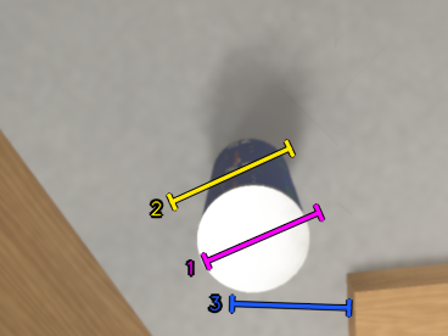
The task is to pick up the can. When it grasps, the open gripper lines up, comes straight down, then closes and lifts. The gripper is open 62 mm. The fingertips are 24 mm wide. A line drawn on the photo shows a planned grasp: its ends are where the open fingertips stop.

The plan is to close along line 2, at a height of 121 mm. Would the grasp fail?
Yes.
